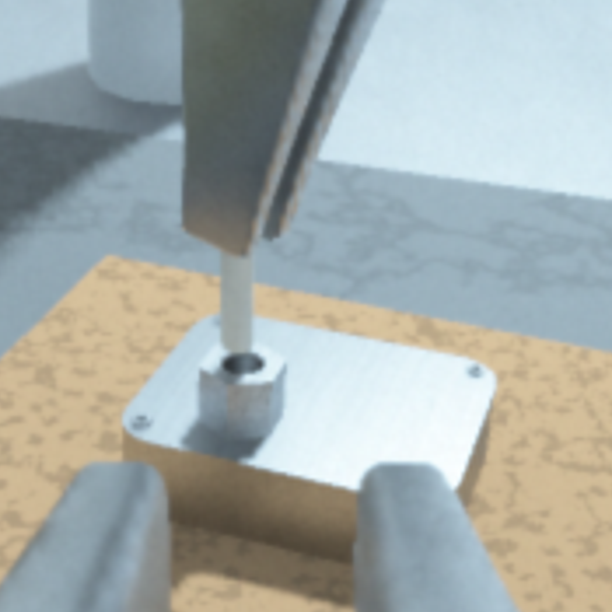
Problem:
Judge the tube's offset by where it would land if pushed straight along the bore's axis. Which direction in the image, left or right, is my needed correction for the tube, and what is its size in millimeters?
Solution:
Right, 1.3 mm
